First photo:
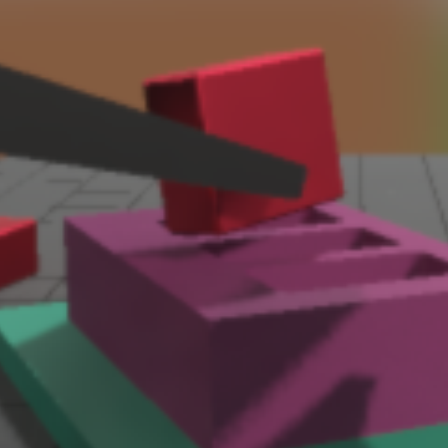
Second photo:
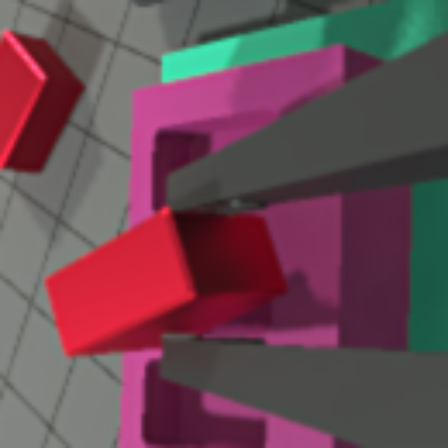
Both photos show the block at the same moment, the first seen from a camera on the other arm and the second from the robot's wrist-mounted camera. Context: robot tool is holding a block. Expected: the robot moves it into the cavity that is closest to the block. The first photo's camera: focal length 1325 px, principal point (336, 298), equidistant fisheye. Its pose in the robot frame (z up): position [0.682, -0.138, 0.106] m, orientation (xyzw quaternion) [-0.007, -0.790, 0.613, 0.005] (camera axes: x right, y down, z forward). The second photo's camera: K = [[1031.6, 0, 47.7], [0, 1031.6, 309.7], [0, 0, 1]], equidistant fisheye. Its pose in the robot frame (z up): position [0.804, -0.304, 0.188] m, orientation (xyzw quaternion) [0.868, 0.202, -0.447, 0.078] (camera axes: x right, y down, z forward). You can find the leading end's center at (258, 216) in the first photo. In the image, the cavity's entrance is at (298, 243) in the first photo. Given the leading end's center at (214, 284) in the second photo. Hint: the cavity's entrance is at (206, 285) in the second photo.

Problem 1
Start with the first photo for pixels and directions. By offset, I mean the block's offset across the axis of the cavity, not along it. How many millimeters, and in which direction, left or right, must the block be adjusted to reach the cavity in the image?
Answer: 6.4 mm, right
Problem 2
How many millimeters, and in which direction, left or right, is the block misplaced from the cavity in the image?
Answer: 6.4 mm, left
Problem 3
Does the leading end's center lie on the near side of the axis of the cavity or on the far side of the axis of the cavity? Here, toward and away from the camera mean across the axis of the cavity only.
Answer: near side
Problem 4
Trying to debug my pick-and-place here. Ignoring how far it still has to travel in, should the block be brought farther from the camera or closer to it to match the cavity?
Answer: Farther
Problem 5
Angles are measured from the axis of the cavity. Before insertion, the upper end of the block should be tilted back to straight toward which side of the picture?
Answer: Right
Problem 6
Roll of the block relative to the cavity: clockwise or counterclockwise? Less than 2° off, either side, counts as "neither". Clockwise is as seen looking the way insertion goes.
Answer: counterclockwise
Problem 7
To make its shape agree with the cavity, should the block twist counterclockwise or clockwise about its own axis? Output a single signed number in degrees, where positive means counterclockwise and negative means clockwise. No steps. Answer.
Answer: -20.8
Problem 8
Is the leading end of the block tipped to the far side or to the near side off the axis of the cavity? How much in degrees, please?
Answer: near side, 1.5°
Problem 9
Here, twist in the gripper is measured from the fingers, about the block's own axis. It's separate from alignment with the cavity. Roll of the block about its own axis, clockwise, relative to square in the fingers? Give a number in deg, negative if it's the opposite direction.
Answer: -21.1
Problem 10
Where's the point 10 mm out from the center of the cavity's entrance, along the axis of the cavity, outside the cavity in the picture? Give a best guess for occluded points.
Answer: (298, 182)
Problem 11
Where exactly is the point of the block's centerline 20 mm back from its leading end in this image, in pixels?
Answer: (238, 92)
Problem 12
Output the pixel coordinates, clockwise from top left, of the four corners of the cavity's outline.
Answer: (192, 242), (361, 226), (406, 244), (227, 263)
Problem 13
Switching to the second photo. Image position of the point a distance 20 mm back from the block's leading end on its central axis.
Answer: (133, 286)
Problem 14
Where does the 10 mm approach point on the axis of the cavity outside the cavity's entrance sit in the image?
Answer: (164, 282)
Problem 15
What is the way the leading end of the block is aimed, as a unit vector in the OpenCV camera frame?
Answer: [0.73, -0.04, 0.68]
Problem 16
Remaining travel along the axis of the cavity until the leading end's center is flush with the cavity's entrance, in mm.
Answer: 5.1 mm
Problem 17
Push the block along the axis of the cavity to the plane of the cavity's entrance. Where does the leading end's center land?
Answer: (235, 285)
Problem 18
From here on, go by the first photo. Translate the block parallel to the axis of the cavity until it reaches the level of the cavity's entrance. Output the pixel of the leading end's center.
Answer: (258, 247)
